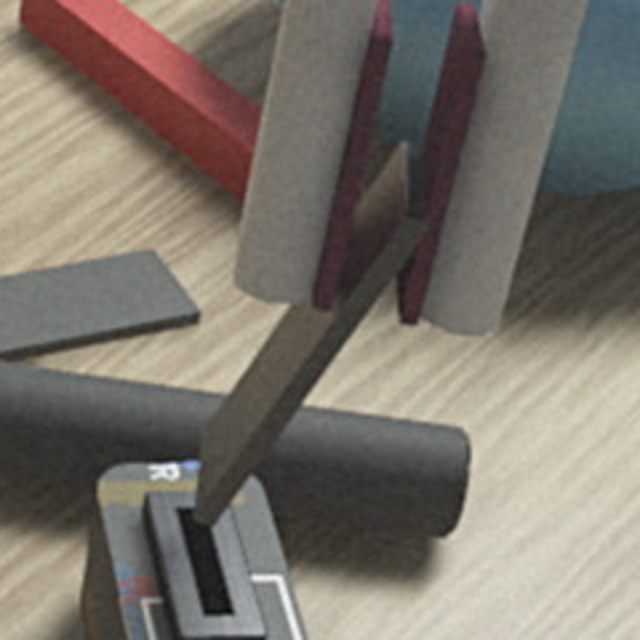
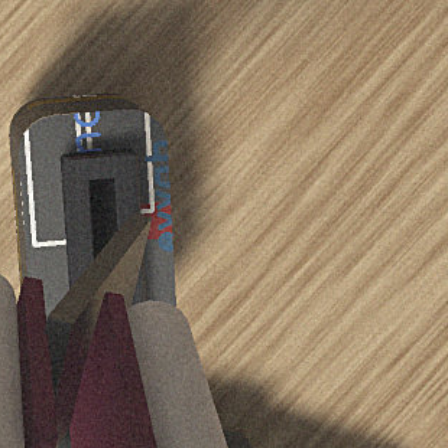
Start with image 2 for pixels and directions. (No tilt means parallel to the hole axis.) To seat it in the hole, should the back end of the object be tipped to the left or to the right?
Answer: right

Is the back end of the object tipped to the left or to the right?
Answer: left

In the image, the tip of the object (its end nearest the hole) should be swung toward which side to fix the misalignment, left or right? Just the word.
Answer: left

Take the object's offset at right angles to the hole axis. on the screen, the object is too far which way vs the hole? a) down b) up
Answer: a

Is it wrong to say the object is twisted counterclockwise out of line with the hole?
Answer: Yes

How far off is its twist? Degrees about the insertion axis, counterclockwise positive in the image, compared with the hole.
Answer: -16

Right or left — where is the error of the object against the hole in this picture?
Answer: Right

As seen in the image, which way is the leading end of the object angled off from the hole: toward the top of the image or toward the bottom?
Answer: top

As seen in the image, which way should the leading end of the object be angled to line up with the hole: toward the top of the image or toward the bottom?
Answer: bottom

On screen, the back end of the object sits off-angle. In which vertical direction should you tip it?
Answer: Up
